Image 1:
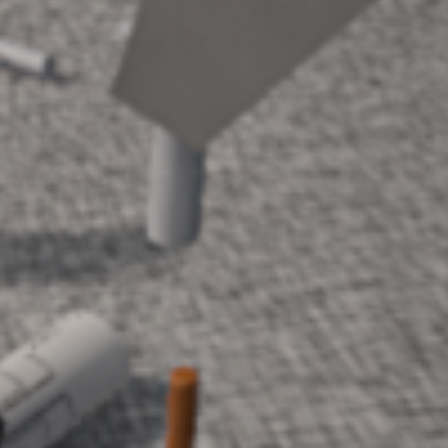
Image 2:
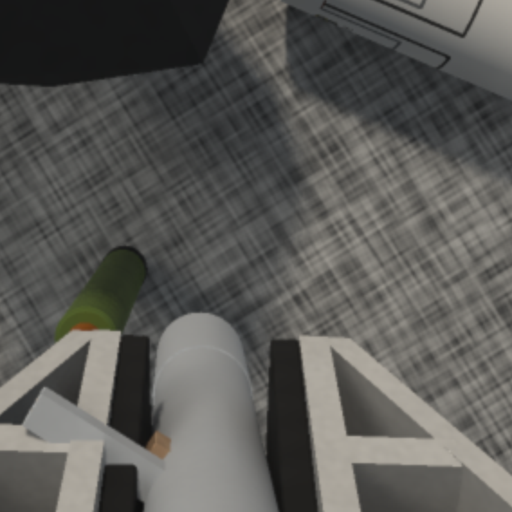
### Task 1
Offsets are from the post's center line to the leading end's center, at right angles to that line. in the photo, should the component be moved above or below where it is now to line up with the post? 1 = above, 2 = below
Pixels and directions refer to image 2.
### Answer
2
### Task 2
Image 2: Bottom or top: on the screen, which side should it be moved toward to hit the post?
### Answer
bottom
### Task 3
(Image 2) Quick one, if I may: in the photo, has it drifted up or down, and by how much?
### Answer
Up, 7.2 mm
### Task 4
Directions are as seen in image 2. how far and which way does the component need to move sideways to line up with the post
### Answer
17.4 mm left
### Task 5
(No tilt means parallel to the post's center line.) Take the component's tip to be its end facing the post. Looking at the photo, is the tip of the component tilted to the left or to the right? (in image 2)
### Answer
To the left.
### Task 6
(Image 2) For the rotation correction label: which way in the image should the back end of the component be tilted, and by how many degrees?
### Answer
Left, 2°
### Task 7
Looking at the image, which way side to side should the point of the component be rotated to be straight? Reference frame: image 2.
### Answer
Right
